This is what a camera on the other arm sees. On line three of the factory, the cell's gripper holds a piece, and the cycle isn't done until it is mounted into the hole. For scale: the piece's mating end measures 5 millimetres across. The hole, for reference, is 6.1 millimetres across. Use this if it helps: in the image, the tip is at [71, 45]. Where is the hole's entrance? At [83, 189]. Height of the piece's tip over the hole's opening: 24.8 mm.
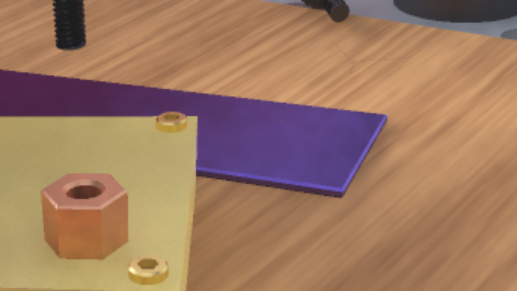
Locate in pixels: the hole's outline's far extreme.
[83, 181]
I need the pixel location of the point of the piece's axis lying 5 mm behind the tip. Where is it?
[69, 12]
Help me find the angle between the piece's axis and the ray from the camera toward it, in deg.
71 degrees
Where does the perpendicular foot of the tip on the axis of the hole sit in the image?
[76, 45]
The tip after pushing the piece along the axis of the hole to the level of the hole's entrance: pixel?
[78, 189]
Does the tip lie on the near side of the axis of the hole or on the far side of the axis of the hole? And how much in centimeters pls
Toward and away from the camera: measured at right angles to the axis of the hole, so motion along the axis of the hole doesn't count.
0.00 cm
